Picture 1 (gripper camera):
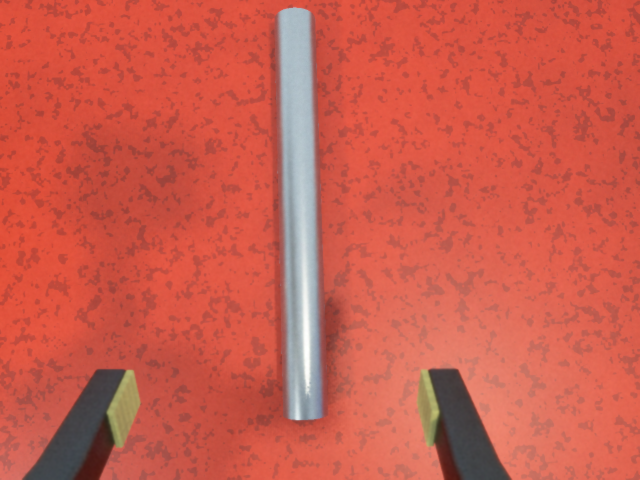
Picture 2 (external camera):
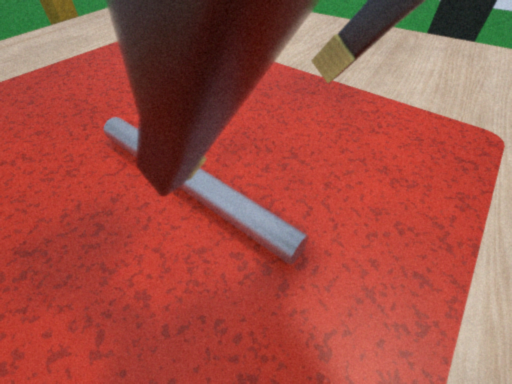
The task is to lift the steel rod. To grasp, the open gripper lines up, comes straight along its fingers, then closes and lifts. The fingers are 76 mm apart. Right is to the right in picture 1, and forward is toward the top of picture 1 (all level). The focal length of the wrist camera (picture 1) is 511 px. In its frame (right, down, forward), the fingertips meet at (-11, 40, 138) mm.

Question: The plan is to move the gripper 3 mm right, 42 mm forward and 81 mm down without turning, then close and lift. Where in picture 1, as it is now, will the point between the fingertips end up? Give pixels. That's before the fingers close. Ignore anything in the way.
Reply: (299, 258)

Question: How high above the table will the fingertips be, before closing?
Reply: 8 mm

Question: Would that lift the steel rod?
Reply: Yes

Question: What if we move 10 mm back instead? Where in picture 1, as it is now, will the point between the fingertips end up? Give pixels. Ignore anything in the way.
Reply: (277, 423)

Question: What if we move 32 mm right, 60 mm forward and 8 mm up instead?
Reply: (398, 164)

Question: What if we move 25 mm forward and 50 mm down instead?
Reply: (288, 296)

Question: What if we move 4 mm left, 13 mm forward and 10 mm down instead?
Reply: (268, 336)

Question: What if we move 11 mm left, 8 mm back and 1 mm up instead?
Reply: (238, 417)

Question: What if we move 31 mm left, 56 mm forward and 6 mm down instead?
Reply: (176, 188)

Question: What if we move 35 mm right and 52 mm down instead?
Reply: (381, 364)
